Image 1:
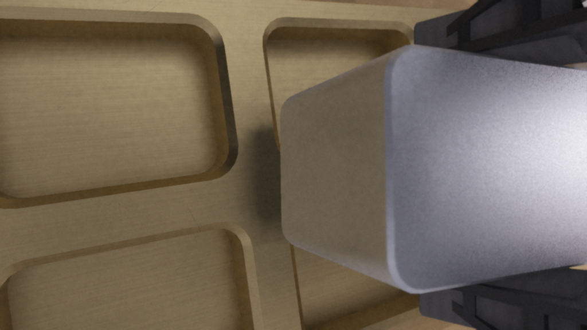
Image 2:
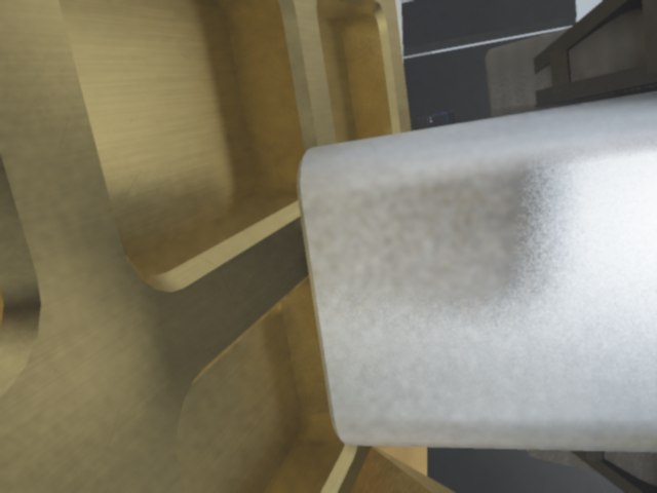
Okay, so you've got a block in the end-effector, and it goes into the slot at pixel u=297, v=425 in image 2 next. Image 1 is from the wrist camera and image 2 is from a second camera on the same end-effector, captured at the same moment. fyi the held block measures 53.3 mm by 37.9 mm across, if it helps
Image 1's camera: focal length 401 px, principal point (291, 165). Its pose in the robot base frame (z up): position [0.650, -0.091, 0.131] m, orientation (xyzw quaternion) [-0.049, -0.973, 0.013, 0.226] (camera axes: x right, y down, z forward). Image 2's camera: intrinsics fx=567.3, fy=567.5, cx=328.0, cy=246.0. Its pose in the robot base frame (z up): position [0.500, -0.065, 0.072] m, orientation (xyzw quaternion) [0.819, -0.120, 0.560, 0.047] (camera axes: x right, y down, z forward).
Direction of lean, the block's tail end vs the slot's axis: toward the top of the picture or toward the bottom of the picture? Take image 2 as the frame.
up

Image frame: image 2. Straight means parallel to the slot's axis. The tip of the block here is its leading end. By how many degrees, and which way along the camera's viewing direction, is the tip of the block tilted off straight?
2° toward the camera

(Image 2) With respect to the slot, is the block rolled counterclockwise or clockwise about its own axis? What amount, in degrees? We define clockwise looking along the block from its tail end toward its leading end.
clockwise, 7°

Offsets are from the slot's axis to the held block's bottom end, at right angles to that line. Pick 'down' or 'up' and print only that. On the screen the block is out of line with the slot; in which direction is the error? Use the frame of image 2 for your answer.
up

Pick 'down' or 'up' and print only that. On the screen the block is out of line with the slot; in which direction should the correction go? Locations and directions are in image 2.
down
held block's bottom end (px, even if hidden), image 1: (371, 169)
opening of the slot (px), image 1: (355, 88)
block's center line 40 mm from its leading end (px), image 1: (504, 167)
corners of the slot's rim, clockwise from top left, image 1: (265, 23), (413, 27), (428, 142), (285, 162)
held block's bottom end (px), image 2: (368, 266)
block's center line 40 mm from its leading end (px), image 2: (650, 242)
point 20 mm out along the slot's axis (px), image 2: (415, 433)
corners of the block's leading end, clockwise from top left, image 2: (291, 155), (388, 151), (411, 327), (336, 455)
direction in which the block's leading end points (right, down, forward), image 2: [-0.94, 0.09, 0.33]
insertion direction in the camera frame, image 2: [-0.93, 0.06, 0.37]
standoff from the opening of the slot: 13.7 mm
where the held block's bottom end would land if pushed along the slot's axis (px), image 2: (291, 270)
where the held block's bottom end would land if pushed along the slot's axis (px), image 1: (343, 171)

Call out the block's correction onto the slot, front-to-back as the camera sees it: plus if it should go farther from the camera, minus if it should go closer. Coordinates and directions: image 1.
+10.7 mm

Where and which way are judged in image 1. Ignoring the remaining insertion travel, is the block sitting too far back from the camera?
No.
